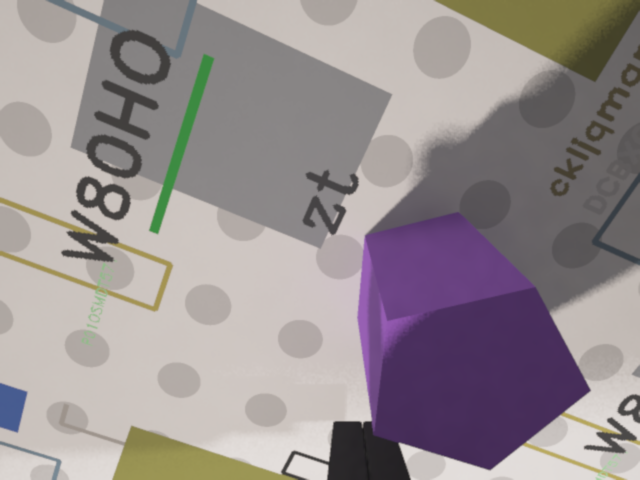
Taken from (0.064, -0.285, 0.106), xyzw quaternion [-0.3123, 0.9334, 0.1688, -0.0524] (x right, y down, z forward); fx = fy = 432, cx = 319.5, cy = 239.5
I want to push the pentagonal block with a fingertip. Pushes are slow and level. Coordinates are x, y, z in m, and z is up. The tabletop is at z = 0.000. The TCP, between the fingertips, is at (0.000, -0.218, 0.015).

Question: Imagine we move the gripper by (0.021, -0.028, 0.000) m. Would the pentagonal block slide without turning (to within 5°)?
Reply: No.

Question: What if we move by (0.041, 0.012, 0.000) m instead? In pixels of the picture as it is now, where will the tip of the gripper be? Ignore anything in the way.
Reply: (211, 394)
